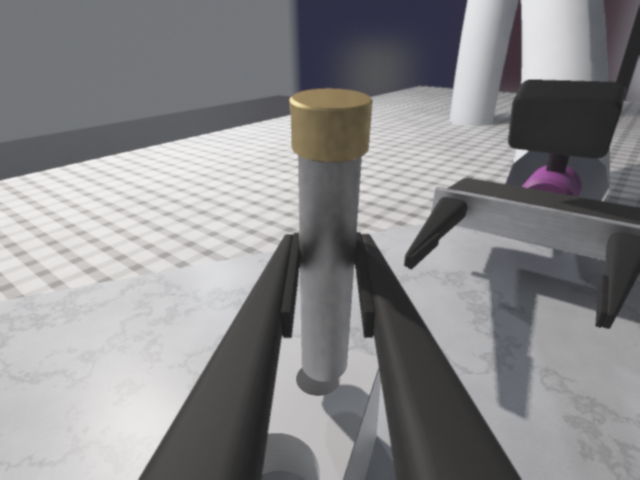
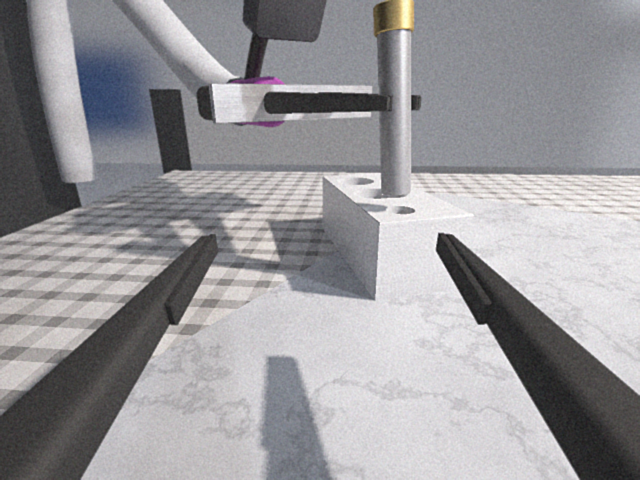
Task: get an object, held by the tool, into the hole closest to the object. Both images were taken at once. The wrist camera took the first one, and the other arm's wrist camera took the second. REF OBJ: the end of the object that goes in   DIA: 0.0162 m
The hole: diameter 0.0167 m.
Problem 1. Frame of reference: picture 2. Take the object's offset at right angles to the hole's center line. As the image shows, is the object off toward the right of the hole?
No
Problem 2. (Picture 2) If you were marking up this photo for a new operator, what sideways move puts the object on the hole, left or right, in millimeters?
Right, 3.2 mm
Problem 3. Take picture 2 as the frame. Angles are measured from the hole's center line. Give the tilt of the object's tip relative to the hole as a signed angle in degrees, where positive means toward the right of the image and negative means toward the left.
+5°
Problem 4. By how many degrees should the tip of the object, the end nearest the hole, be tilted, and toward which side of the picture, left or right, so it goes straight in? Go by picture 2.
5° to the left
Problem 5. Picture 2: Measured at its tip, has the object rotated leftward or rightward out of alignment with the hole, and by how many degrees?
Rightward, 5°
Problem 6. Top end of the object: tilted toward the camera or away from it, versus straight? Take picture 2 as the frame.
Away
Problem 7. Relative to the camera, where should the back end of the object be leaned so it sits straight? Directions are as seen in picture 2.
Toward the camera
